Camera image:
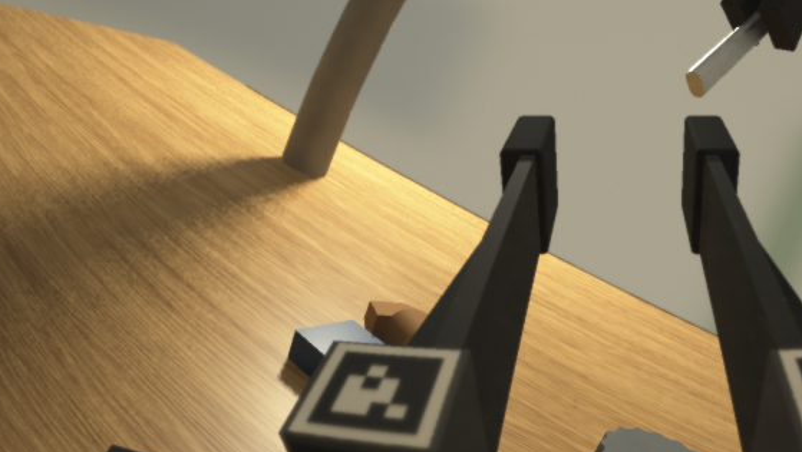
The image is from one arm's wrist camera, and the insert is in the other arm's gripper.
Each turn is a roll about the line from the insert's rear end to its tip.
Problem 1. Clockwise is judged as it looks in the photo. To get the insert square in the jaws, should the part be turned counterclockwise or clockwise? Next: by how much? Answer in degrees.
9° clockwise
